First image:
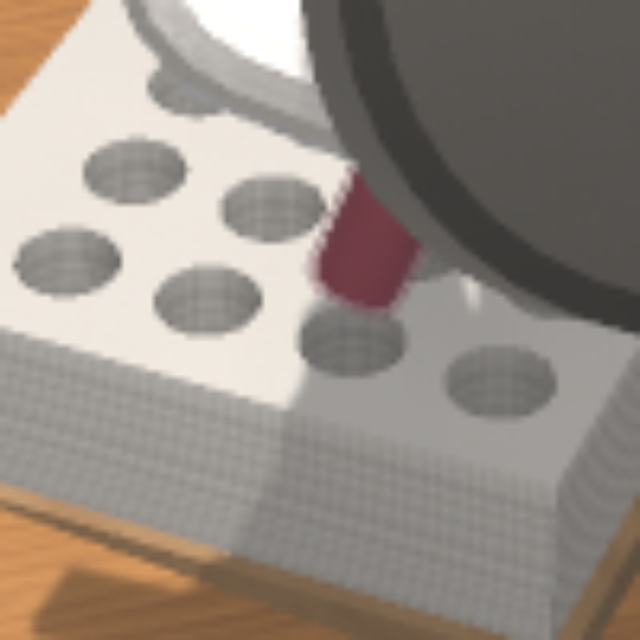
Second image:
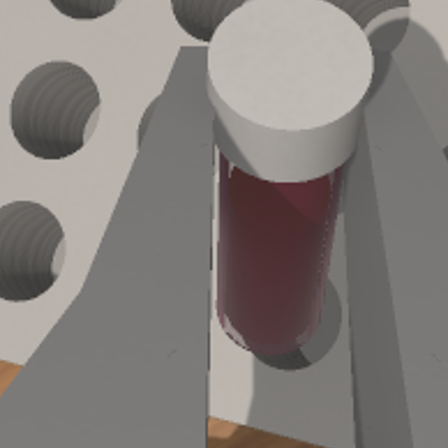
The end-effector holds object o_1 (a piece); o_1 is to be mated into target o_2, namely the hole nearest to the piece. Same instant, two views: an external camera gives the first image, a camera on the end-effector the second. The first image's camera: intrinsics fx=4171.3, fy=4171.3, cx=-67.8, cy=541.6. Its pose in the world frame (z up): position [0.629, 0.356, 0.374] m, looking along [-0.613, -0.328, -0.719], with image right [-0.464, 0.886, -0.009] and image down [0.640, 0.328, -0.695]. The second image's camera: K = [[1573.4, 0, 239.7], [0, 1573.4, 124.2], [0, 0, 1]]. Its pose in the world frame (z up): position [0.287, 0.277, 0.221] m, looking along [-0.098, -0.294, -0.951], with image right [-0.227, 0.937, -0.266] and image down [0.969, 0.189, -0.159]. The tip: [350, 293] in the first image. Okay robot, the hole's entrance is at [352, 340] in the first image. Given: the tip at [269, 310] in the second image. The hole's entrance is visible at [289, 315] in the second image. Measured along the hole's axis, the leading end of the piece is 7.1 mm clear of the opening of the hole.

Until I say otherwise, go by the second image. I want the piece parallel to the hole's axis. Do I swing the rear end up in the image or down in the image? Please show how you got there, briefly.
Tip at [269, 310]
50 mm back along its center line: [290, 63]
If it were straight, that would be at [83, 273]
The difference has a component of 247.4 px up in the image
At about 11.4 px/mm, that's 247.4 / 11.4 = 21.7 mm
Its rear end leans asin(21.7 / 50) = 26° that way, so its tip points down in the image
=> Down
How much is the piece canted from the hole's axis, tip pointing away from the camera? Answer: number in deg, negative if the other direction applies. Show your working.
Tip at [269, 310]
50 mm back along its center line: [290, 63]
If it were straight, that would be at [83, 273]
The difference has a component of 131.4 px closer to the camera
At about 10.54 px/mm, that's 131.4 / 10.54 = 12.5 mm
Its rear end leans asin(12.5 / 50) = 14° that way, so its tip points farther from the camera
=> 14
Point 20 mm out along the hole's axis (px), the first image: [350, 209]
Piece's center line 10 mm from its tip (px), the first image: [383, 218]
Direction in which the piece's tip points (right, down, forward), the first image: [-0.35, 0.84, 0.42]
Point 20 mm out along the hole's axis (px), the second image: [232, 304]
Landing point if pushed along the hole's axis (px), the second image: [288, 313]
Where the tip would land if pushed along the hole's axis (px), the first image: [350, 339]
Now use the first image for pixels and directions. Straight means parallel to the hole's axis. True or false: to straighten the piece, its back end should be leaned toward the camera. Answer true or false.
true
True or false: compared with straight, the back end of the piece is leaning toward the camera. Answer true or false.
false
